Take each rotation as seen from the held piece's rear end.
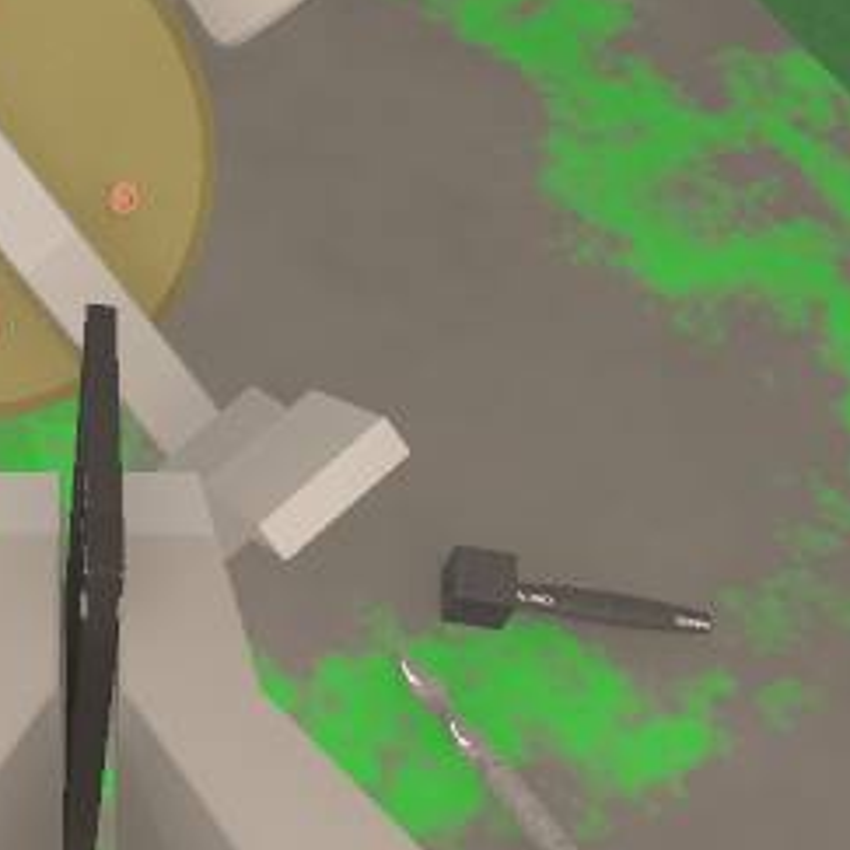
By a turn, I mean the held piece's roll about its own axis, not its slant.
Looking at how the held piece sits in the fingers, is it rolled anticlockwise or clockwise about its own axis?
Clockwise

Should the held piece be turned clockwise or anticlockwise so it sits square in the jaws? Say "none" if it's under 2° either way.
Anticlockwise
